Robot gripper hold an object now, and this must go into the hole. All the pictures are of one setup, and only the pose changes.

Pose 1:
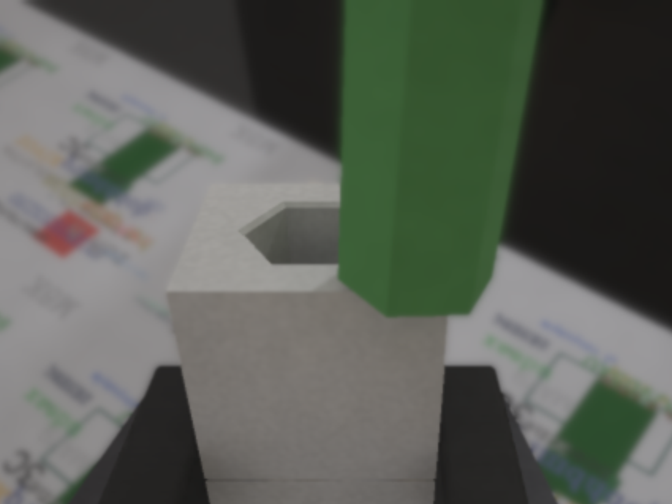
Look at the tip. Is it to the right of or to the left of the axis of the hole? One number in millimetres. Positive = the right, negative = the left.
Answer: 8

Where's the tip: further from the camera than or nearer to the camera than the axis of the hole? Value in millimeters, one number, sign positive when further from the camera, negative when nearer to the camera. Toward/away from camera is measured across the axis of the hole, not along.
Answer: -9

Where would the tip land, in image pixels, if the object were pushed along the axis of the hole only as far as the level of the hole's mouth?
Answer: (416, 283)

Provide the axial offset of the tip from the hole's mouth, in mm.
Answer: 0 mm

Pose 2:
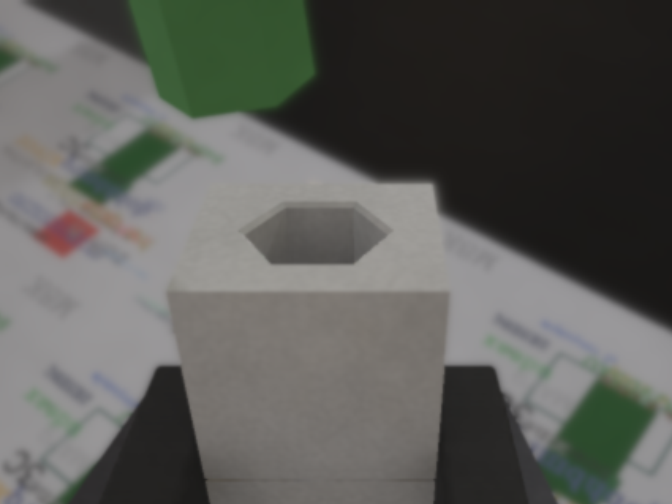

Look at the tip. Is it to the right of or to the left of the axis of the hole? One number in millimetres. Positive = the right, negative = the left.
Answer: -5

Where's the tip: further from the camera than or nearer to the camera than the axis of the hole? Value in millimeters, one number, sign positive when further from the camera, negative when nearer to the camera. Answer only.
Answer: 1

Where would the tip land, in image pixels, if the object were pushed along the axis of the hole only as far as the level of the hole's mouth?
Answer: (253, 229)

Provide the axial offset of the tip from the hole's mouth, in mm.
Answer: 12 mm

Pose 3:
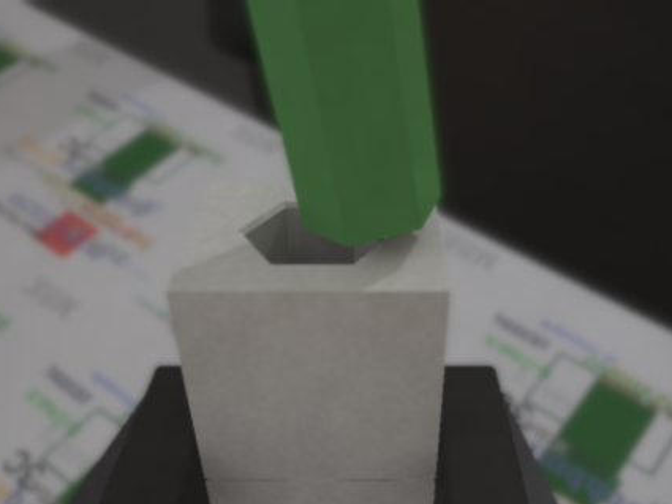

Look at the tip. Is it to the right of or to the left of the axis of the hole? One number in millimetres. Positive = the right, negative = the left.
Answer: 5

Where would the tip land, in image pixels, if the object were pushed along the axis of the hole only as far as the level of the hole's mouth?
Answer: (372, 230)

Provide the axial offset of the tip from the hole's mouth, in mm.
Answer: 2 mm

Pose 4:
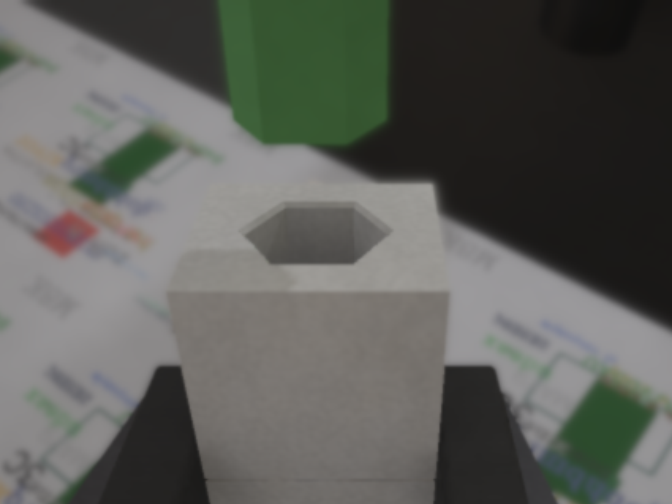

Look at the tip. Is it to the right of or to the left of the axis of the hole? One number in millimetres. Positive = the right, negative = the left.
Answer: 0

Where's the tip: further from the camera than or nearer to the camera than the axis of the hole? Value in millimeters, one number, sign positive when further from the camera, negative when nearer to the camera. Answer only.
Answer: 0

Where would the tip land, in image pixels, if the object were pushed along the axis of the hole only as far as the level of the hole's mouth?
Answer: (315, 230)

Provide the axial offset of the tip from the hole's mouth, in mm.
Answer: 9 mm

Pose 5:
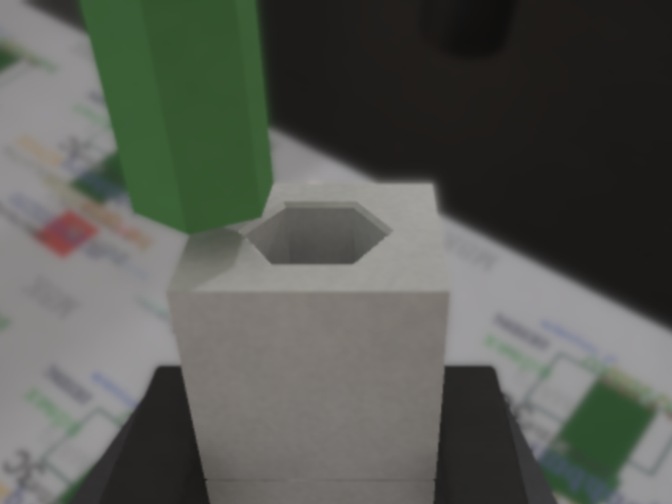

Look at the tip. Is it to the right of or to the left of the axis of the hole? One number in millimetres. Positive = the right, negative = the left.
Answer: -9

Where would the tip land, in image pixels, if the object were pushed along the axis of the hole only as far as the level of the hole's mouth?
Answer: (211, 231)

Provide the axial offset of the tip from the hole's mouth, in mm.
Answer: 3 mm

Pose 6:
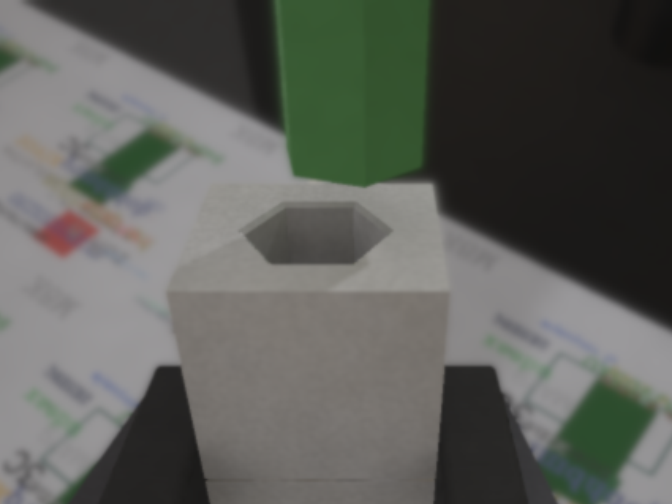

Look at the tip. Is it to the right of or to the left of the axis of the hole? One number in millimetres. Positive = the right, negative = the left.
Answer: 3

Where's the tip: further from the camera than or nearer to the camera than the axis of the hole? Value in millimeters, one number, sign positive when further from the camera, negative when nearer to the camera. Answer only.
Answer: 1

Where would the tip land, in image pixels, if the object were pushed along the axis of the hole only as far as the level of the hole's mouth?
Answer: (353, 222)

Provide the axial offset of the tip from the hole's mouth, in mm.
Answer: 6 mm

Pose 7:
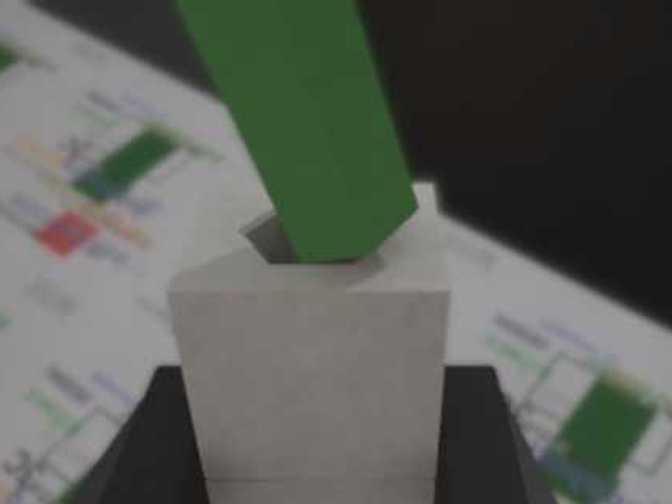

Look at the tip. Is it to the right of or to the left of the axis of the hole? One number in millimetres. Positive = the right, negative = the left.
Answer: 3

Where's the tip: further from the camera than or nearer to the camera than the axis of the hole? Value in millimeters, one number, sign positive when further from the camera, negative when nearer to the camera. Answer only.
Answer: -2

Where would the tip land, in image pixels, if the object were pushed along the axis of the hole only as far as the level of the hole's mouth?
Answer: (350, 239)

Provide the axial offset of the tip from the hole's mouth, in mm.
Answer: 2 mm

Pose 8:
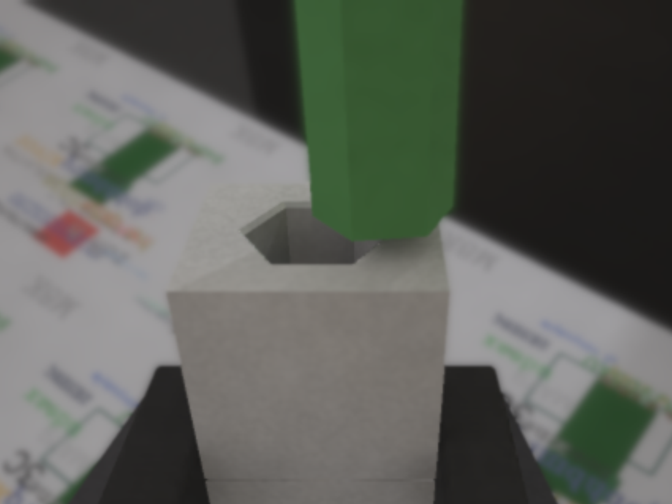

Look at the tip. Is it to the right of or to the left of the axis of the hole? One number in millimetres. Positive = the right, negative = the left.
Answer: 6

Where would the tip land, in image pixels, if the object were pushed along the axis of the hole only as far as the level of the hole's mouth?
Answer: (383, 230)

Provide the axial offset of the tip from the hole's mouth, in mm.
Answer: 2 mm
